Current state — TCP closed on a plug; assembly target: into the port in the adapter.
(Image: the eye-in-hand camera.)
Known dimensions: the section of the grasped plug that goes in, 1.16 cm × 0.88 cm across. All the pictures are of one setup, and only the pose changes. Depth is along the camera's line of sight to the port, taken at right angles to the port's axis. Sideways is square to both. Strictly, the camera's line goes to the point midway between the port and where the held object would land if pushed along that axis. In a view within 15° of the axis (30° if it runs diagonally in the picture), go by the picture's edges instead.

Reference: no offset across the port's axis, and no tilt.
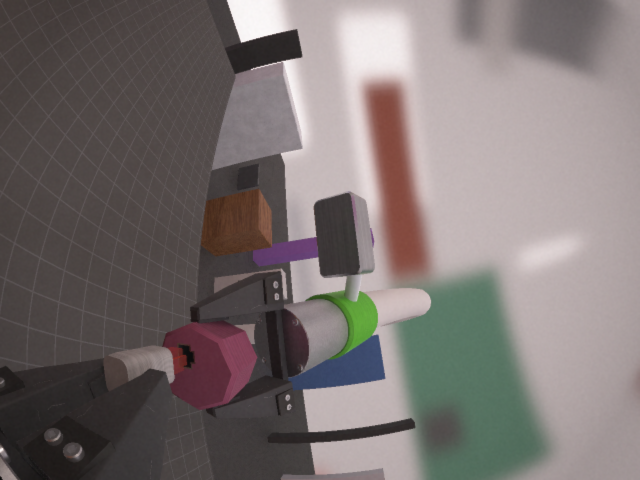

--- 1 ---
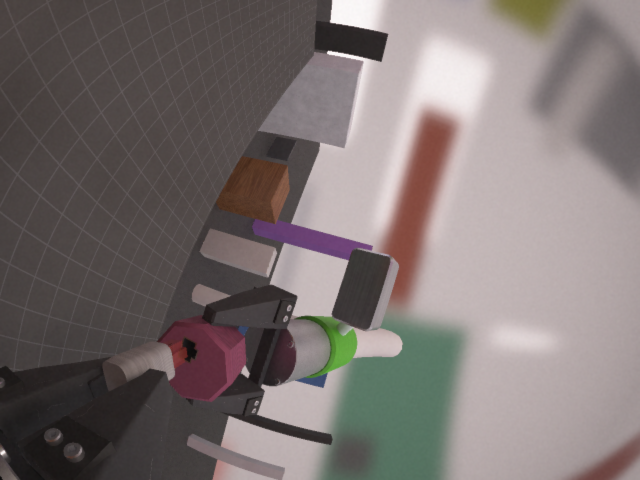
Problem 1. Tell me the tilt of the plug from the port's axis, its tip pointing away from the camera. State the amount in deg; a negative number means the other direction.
-9
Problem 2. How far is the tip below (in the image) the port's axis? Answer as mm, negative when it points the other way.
-1.9
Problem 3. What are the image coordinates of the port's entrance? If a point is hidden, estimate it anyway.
(187, 350)
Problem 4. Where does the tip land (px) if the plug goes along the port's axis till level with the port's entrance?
(188, 345)
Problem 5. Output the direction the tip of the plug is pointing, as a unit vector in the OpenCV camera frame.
[0.01, 0.10, 0.99]

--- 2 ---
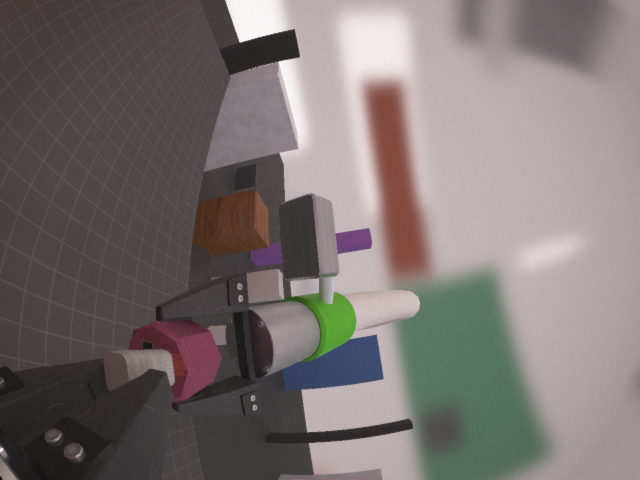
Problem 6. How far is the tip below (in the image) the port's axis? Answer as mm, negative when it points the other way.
10.9
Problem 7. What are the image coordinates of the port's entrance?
(148, 352)
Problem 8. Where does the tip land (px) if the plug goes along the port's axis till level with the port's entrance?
(183, 362)
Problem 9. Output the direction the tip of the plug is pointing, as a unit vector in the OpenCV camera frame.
[-0.01, 0.35, 0.94]

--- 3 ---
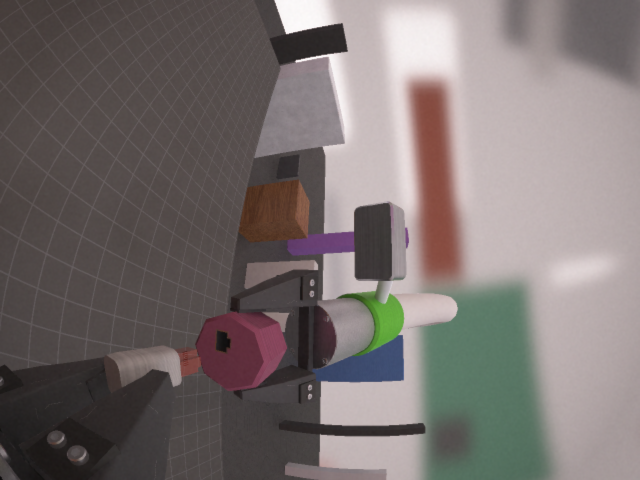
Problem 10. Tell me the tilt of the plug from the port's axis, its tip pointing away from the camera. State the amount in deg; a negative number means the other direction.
-9
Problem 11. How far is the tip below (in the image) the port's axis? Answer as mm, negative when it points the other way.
4.3
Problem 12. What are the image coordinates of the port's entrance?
(221, 341)
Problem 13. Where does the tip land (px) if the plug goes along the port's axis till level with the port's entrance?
(221, 349)
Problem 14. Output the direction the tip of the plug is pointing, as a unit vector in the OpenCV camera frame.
[0.27, 0.19, 0.95]
